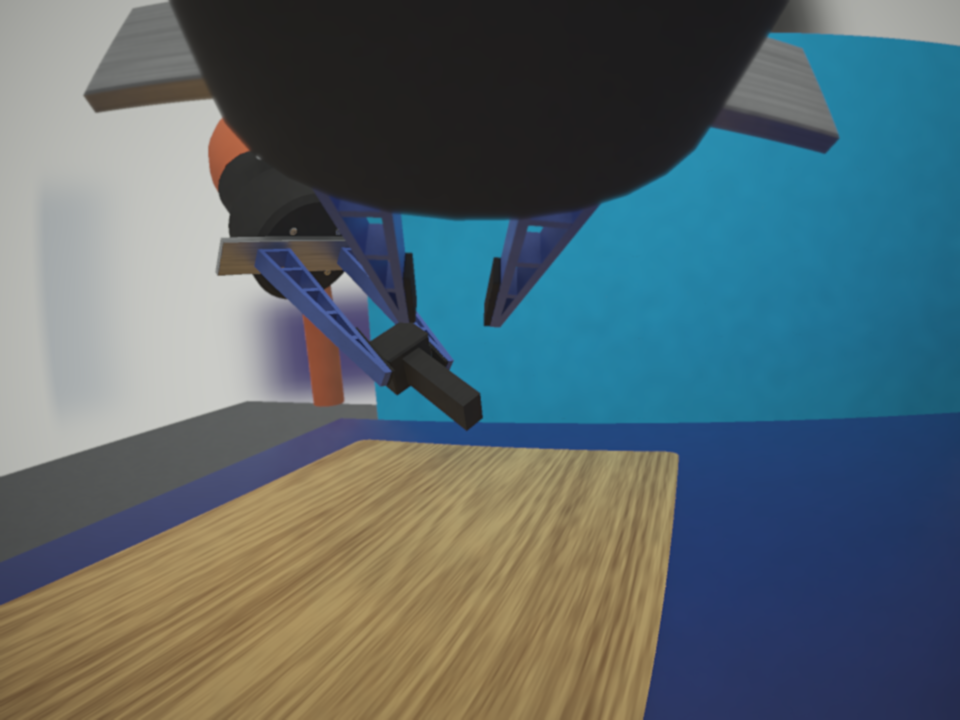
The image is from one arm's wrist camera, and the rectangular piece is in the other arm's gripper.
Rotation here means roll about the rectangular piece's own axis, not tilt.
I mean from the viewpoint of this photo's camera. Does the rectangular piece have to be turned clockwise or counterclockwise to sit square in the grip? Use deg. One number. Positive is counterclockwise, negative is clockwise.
-28
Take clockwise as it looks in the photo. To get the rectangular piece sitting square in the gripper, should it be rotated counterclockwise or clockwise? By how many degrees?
clockwise, 28°
